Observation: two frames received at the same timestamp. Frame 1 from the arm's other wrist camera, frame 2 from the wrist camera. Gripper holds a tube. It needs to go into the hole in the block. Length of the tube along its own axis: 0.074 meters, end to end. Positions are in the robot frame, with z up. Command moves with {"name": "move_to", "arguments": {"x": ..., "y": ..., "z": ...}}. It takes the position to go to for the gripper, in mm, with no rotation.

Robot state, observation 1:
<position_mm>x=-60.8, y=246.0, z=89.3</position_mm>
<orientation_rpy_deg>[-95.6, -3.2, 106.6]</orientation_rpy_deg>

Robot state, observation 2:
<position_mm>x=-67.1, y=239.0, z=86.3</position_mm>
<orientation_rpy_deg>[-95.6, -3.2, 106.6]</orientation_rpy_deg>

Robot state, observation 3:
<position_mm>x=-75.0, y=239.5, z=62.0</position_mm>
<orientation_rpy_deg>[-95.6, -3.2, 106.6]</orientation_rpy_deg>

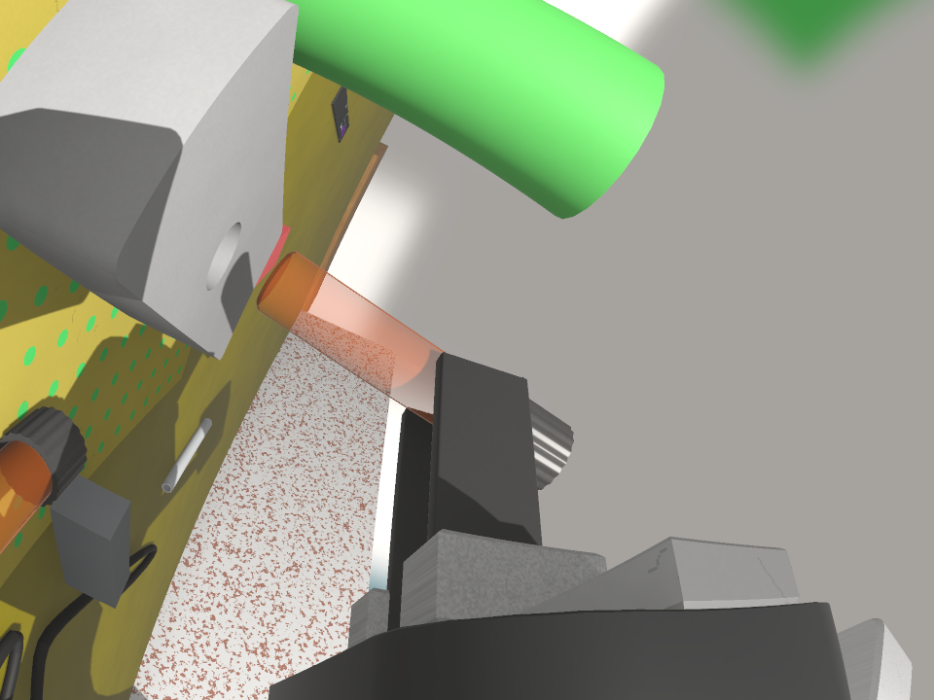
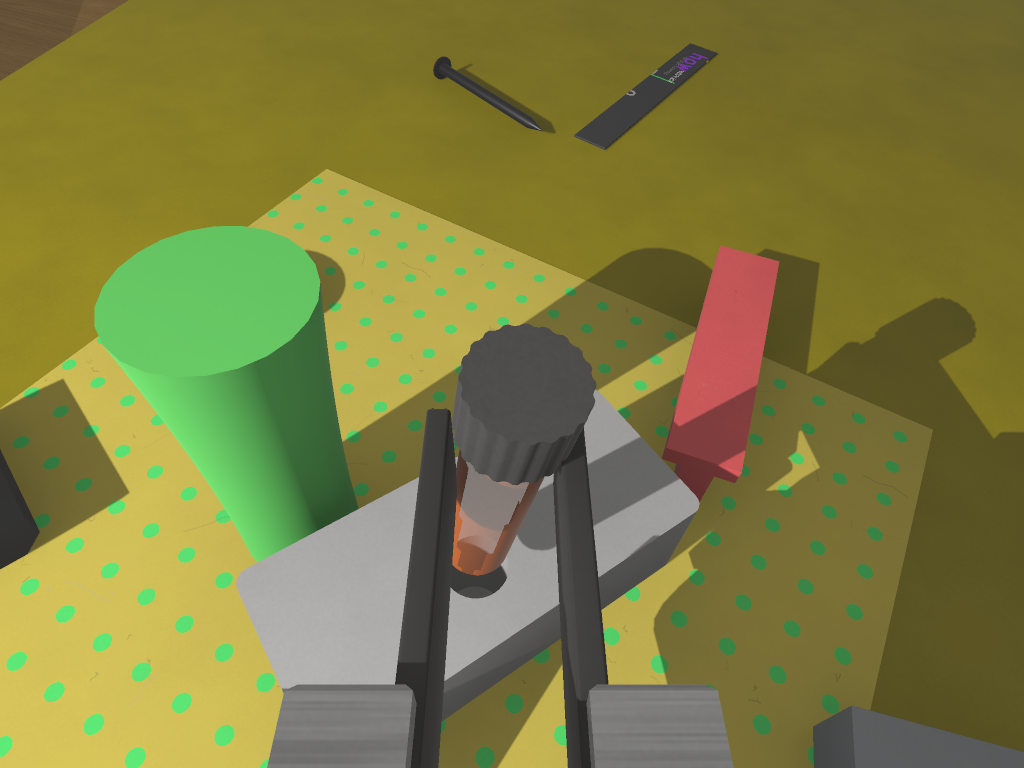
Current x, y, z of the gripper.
x=-75.0, y=239.5, z=62.0
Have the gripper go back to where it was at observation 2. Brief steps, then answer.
Now at x=-75.0, y=239.5, z=62.0
Move by x=7.9, y=-0.5, z=24.3
x: -75.0 + 7.9 = -67.1
y: 239.5 - 0.5 = 239.0
z: 62.0 + 24.3 = 86.3
Answer: {"name": "move_to", "arguments": {"x": -67.1, "y": 239.0, "z": 86.3}}
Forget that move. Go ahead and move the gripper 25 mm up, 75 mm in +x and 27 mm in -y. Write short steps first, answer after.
Now at x=-75.0, y=239.5, z=62.0
Move by x=75.0, y=-27.0, z=25.0
x: -75.0 + 75.0 = 0.0
y: 239.5 - 27.0 = 212.5
z: 62.0 + 25.0 = 87.0
Answer: {"name": "move_to", "arguments": {"x": 0.0, "y": 212.5, "z": 87.0}}
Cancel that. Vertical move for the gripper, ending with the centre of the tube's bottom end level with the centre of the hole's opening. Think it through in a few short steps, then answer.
Now at x=-75.0, y=239.5, z=62.0
Move by x=0.0, y=0.0, z=-12.3
x: -75.0 + 0.0 = -75.0
y: 239.5 + 0.0 = 239.5
z: 62.0 - 12.3 = 49.7
Answer: {"name": "move_to", "arguments": {"x": -75.0, "y": 239.5, "z": 49.7}}
